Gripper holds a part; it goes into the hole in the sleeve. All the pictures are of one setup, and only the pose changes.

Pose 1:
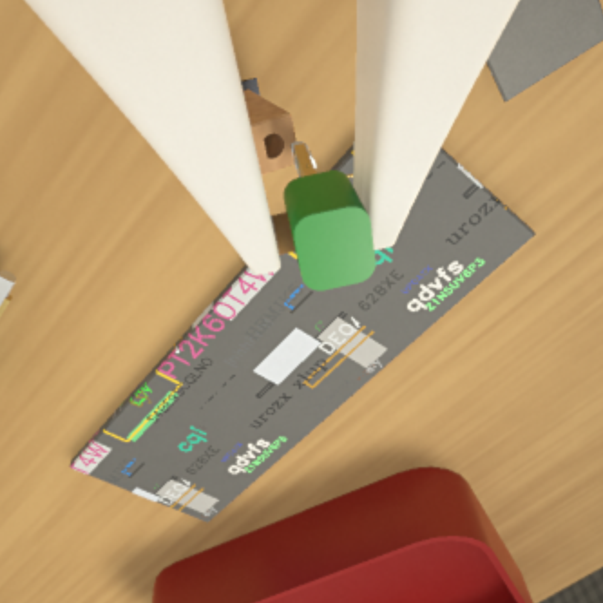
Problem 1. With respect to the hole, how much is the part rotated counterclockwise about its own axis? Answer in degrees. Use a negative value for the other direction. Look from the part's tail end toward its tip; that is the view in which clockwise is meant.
0

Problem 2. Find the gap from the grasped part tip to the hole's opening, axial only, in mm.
2.6

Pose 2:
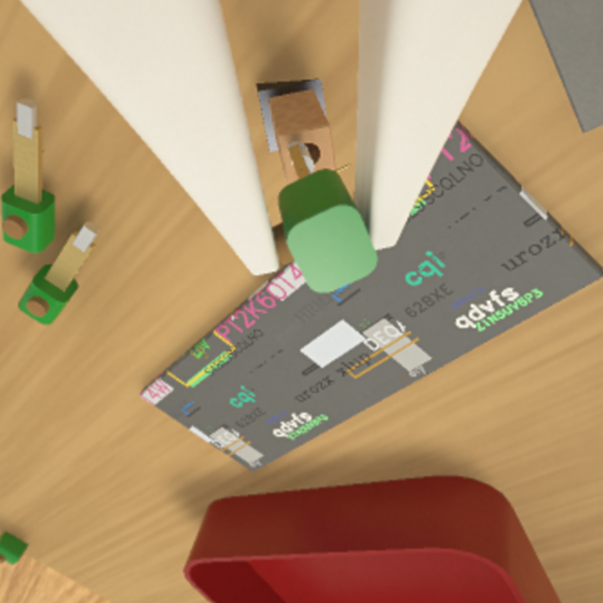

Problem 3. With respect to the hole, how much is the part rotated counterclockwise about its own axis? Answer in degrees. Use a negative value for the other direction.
+14

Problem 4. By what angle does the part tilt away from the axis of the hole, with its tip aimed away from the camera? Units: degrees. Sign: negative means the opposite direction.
+5

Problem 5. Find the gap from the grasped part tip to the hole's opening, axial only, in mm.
1.9

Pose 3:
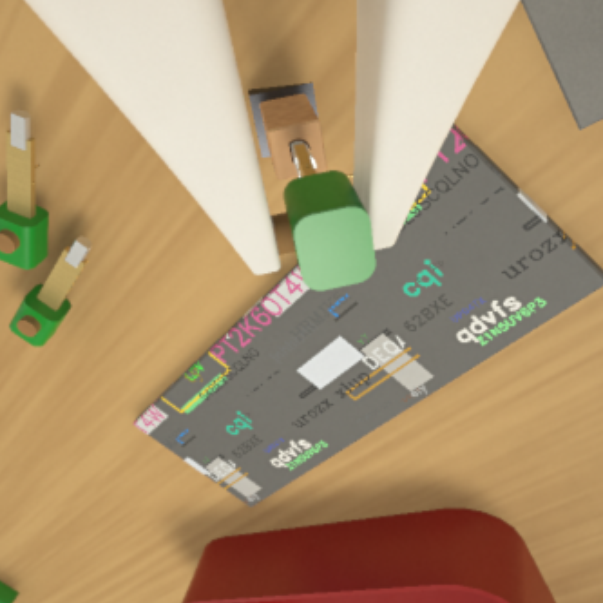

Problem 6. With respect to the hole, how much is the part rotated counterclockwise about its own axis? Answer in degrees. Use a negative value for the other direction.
0

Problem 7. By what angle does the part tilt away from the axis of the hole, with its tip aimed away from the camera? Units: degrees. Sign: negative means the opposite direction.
0

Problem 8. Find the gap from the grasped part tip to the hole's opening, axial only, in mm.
0.3

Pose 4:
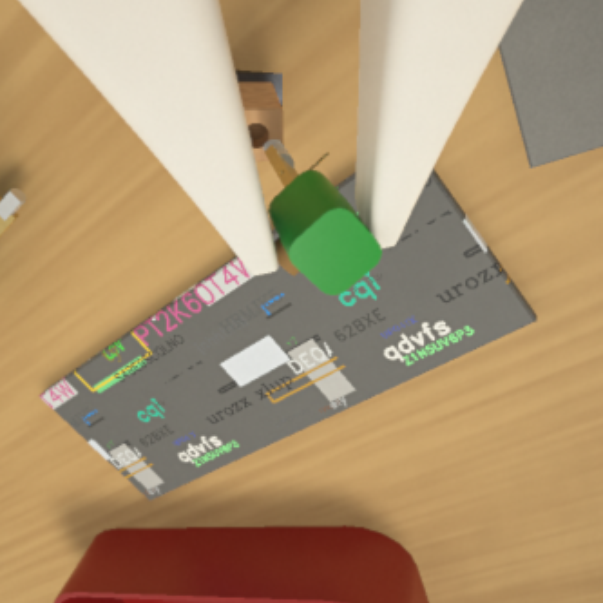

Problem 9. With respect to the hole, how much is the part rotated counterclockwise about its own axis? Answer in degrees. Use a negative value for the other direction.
+42

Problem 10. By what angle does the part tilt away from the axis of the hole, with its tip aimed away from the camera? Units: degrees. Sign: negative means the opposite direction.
-3

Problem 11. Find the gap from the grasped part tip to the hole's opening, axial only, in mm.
1.2

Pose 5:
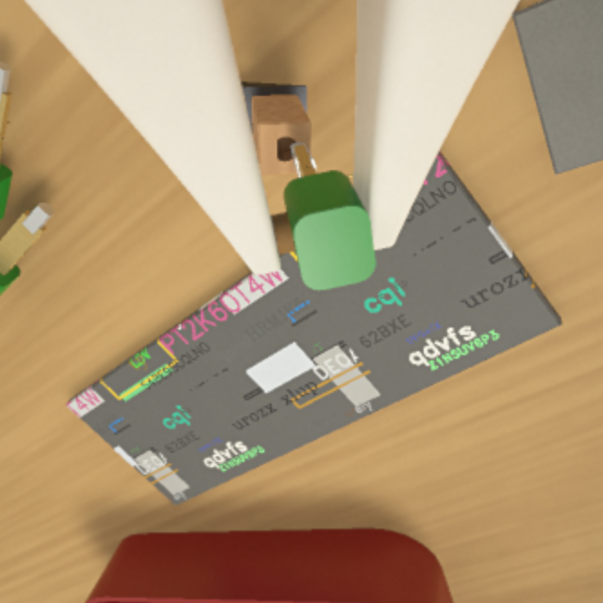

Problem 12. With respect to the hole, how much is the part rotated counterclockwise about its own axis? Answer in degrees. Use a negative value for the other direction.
+10

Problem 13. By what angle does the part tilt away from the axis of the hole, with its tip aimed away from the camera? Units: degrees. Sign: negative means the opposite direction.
0

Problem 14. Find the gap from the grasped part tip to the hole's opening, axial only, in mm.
0.5

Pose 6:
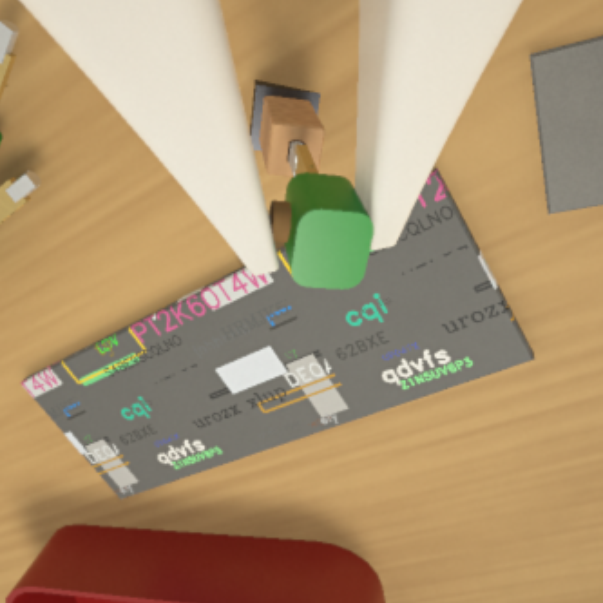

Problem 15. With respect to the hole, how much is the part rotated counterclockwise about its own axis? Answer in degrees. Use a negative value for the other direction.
0

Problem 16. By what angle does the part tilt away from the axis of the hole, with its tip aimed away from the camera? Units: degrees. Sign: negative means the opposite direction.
0

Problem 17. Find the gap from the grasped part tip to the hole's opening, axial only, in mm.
0.2

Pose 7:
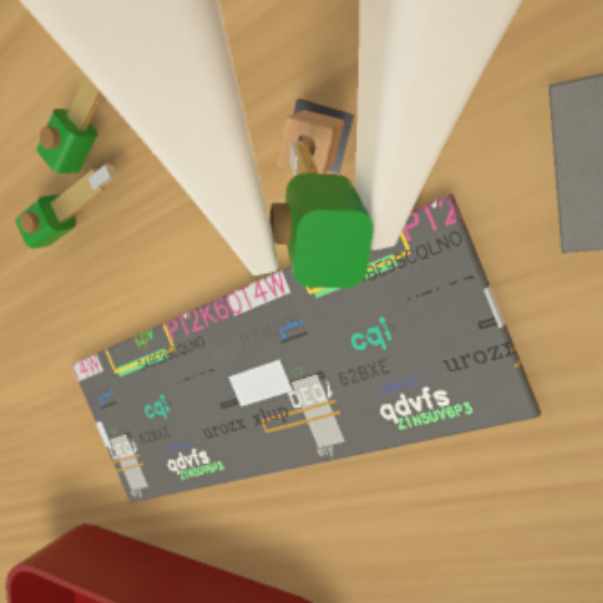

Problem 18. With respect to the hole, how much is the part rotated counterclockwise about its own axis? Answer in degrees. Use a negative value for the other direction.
+7

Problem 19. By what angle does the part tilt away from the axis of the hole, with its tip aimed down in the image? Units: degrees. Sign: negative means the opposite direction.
-11

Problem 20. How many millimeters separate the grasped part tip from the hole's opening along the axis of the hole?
Can't tell exactly from nearly end-on: probably 3 to 18 mm. A side view would help.

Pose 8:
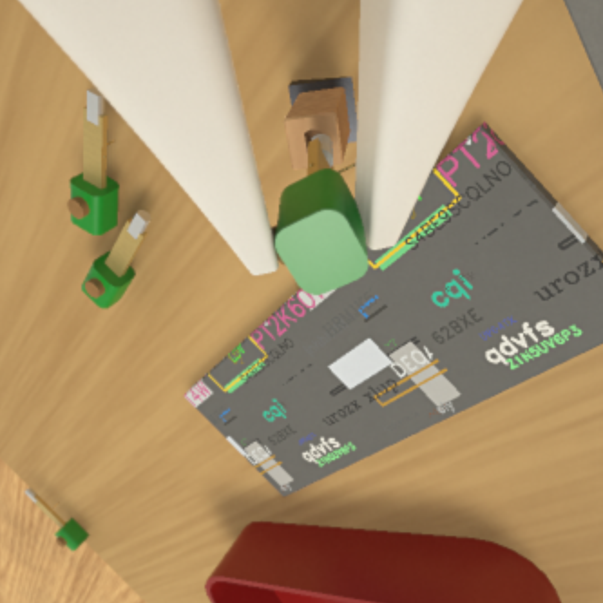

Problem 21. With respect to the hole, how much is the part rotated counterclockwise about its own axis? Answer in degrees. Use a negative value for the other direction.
+18

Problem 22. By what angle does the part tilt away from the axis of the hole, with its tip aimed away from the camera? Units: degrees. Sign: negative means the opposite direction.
-1

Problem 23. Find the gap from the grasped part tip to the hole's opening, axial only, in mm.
1.0
